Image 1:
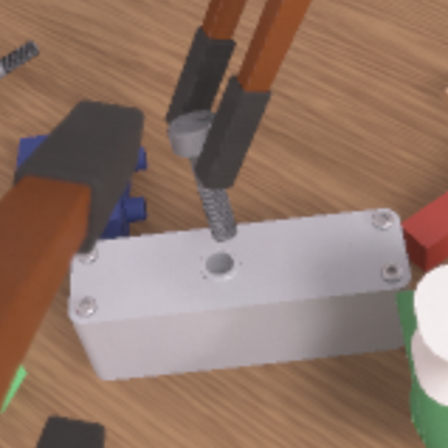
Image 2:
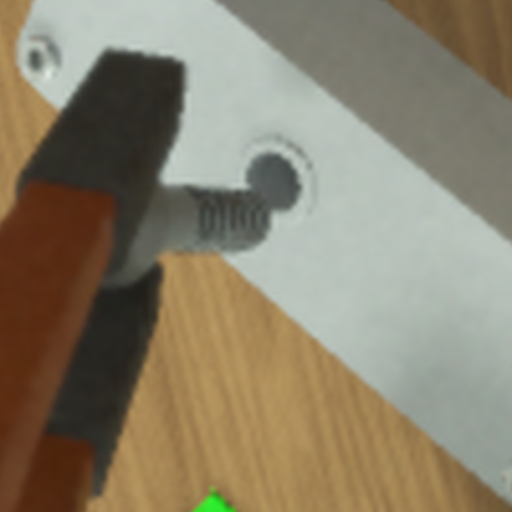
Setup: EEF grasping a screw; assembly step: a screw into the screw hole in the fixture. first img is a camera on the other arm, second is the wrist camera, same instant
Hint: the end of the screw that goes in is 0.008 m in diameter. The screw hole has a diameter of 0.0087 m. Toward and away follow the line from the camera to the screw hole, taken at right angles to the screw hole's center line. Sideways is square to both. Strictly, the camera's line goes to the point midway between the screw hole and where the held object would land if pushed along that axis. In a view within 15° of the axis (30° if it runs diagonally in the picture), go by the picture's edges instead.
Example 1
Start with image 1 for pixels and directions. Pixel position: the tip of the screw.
(225,235)
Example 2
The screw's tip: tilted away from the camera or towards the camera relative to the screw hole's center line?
towards
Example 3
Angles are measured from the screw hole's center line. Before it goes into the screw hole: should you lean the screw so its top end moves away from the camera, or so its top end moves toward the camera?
toward
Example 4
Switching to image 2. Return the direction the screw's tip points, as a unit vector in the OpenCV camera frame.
[0.35, 0.06, 0.93]
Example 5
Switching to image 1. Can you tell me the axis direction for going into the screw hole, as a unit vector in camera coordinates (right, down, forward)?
[0.06, 0.60, 0.80]
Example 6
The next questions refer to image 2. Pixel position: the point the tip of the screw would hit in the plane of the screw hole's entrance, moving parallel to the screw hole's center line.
(294,193)
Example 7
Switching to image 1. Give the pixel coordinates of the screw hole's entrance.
(219,263)
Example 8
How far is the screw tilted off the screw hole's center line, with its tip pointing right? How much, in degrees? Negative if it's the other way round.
4
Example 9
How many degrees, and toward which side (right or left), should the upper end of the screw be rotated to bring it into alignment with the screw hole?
4° to the right
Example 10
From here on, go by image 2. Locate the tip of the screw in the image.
(245,220)
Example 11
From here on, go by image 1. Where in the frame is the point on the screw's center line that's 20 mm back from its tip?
(208,177)
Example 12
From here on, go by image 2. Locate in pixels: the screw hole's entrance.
(273,182)
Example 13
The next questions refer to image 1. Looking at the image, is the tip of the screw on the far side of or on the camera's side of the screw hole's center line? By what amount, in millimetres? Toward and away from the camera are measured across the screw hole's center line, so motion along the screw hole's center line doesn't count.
1 mm to the far side
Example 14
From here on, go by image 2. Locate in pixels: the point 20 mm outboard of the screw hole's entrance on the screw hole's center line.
(186,228)
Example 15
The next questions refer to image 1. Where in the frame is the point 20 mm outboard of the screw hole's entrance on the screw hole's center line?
(210,222)
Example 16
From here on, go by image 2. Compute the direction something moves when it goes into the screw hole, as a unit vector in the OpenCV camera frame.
[0.44, -0.26, 0.86]
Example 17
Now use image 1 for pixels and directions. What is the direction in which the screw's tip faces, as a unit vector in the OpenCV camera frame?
[0.20, 0.80, 0.56]
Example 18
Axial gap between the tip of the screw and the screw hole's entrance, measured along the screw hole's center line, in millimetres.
12 mm
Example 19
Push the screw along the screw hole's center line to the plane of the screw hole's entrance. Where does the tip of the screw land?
(230,259)
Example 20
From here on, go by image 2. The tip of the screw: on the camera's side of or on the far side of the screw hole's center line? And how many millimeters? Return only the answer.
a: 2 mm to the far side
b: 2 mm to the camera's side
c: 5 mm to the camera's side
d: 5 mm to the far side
b
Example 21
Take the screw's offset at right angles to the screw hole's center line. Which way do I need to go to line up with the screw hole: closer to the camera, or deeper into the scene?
Deeper into the scene.
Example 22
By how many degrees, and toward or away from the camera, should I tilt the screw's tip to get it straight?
14 degrees, toward the camera.
